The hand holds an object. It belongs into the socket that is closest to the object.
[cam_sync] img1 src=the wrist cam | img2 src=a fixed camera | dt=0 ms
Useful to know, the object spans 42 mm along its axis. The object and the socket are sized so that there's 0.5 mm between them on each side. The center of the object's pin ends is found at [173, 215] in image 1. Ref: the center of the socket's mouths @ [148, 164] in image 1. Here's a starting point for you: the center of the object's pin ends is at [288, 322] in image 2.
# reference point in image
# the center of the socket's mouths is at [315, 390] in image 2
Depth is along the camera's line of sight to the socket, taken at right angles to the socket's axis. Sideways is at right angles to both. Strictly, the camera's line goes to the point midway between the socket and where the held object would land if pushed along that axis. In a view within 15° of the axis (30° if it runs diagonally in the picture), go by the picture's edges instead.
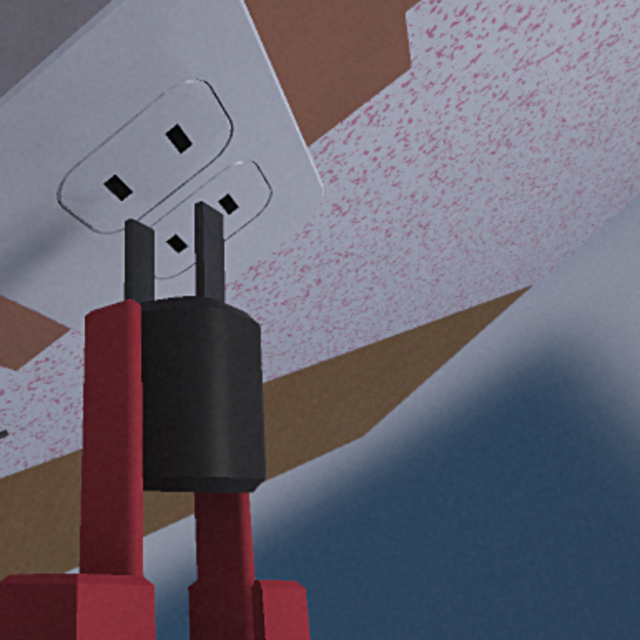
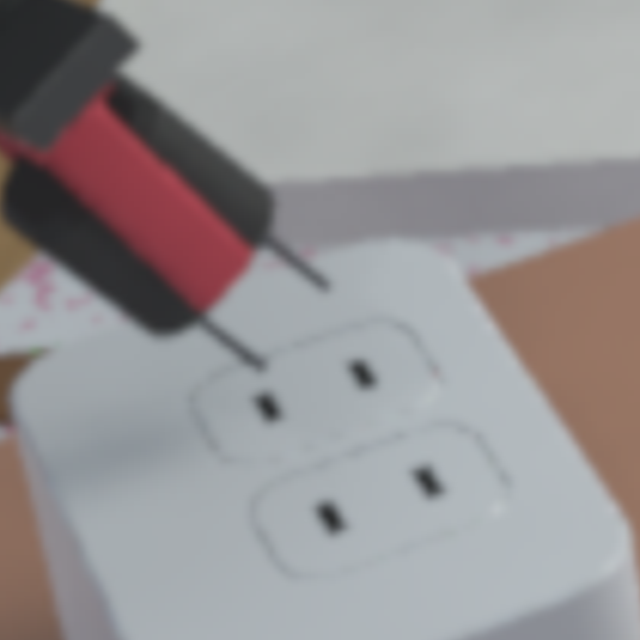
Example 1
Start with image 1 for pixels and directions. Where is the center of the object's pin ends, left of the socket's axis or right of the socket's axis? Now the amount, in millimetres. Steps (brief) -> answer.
Tip at [173, 215], socket at [148, 164]
Gap along the axis ≈ 10.9 mm
Pushed straight in, it lands at [140, 169]
Its miss has a component of 9.8 px left
Scale that way ≈ 6.15 px/mm
Offset = 9.8 / 6.15 = 1.6 mm
Answer: 1.6 mm left

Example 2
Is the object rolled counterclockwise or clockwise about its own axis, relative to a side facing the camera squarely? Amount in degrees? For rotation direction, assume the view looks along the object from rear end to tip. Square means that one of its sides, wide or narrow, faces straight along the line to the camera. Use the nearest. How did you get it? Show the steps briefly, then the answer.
Across its tip, its midline runs from [136, 224] to [213, 206]
Square to the camera, that would run from [128, 216] to [219, 214]
So it's rolled about 32° counterclockwise
Answer: 32° counterclockwise

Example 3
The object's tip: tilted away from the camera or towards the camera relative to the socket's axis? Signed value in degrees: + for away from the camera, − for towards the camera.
-5

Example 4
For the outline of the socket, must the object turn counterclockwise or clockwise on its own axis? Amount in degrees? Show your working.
Across its tip, its midline runs from [136, 224] to [213, 206]
Matched to the socket, that would run from [131, 221] to [217, 209]
So it's rolled about 12° counterclockwise
Answer: 12° clockwise

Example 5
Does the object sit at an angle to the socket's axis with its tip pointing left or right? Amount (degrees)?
33° right

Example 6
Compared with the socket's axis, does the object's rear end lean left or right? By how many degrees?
33° left
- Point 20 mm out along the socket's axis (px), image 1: [212, 252]
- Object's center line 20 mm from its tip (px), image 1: [174, 340]
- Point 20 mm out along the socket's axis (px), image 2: [289, 260]
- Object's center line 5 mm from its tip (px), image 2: [263, 302]
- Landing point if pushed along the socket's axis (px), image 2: [302, 393]

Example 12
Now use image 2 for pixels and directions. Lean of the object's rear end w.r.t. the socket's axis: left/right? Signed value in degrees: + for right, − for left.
-32

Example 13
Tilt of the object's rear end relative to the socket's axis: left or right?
Left
